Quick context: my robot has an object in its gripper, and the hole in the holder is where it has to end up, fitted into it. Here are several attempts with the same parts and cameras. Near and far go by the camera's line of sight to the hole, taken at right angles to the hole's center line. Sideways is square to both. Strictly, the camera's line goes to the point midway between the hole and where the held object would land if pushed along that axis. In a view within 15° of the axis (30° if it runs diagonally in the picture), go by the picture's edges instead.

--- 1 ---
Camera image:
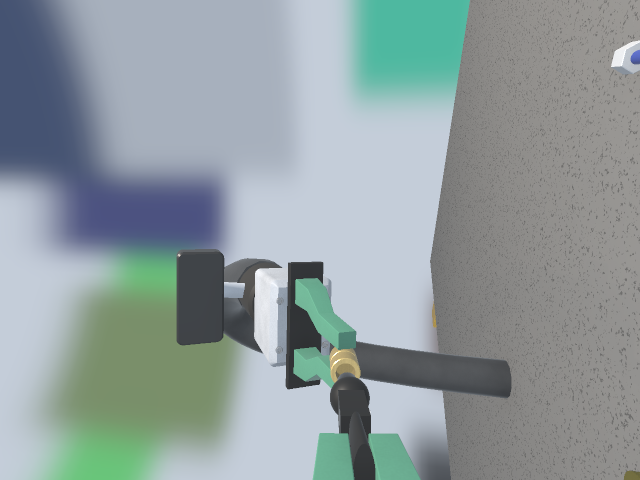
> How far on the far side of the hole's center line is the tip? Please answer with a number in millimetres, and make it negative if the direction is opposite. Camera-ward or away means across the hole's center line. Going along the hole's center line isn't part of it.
0.0

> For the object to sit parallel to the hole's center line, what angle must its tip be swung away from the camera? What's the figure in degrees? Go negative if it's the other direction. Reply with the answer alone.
0

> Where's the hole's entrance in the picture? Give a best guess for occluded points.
(345, 373)

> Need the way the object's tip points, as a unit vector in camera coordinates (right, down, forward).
[0.01, -0.01, 1.00]

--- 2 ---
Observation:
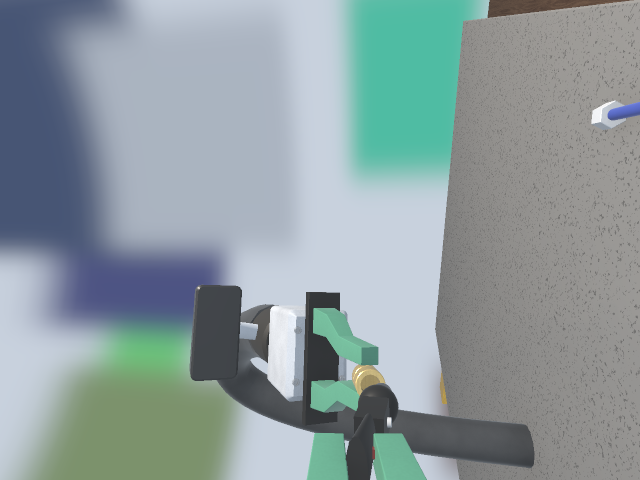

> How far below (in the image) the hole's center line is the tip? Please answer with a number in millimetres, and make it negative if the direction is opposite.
1.0

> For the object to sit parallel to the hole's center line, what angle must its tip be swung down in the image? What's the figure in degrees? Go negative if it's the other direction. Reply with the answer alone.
7

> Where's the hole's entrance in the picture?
(370, 385)

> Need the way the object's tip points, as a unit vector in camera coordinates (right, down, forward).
[0.27, 0.07, 0.96]

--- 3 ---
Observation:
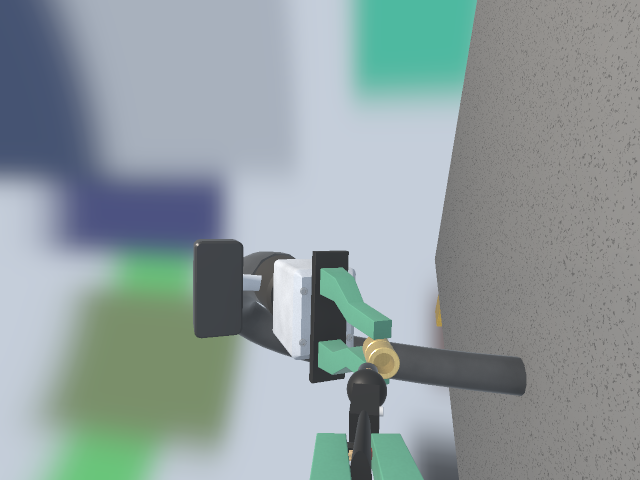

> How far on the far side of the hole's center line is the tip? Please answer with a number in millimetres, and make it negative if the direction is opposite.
0.2

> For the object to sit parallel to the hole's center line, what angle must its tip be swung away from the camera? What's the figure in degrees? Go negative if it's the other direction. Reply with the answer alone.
2

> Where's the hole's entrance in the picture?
(384, 363)

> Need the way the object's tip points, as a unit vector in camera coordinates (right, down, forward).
[0.16, -0.10, 0.98]

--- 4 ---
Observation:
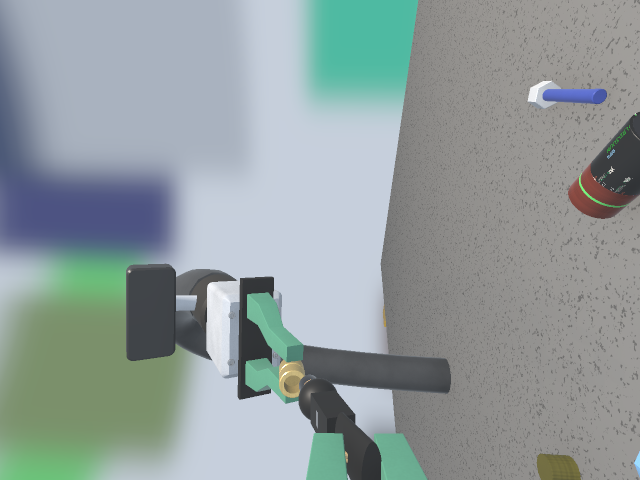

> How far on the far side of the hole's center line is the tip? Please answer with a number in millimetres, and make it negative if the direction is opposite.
-10.3

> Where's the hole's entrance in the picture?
(293, 384)

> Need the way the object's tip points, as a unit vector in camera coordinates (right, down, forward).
[-0.28, 0.00, 0.96]

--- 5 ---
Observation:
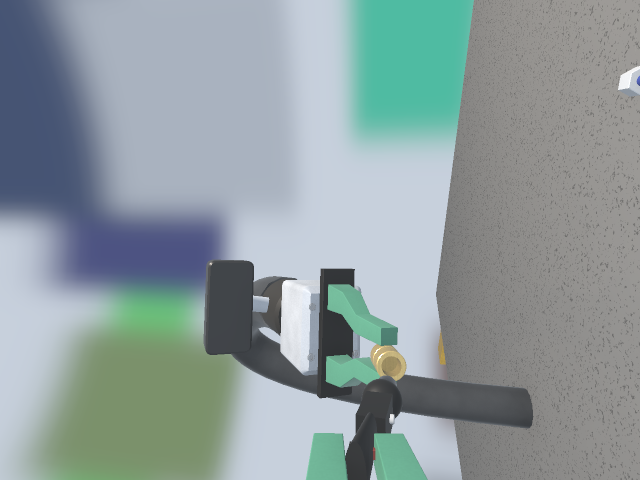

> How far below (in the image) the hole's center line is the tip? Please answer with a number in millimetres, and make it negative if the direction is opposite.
5.1

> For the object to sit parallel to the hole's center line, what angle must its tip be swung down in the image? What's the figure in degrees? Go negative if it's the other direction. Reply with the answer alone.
5

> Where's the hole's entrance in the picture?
(391, 366)

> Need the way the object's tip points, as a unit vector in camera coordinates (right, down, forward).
[0.30, 0.00, 0.95]
